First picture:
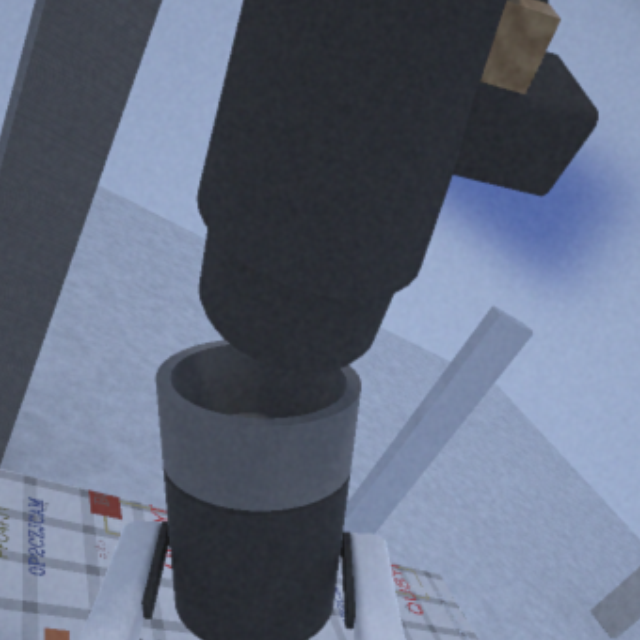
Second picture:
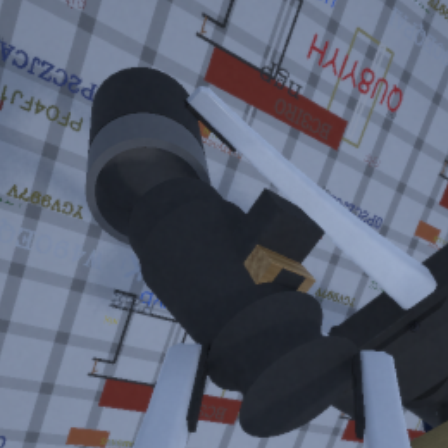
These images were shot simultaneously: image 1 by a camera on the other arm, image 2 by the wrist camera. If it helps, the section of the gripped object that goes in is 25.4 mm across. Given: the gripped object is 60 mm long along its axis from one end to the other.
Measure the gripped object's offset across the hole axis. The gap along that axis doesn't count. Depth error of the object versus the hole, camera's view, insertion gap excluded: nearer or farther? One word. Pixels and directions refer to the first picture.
nearer
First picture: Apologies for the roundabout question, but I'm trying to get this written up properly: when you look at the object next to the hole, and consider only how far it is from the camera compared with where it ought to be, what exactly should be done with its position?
Move it farther from the camera
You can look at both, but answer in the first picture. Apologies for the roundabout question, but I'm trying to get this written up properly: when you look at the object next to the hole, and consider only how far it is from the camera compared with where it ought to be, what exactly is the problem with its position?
It's too close to the camera
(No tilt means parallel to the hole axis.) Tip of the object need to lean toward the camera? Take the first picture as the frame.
Yes
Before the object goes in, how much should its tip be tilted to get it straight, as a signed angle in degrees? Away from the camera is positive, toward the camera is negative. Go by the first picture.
-17°
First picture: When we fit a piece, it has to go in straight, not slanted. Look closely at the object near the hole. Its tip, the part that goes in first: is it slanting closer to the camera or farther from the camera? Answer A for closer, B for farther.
B
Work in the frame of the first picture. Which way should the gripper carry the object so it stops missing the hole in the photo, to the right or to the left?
It should carry it to the left.
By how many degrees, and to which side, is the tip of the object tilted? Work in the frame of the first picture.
11° to the left
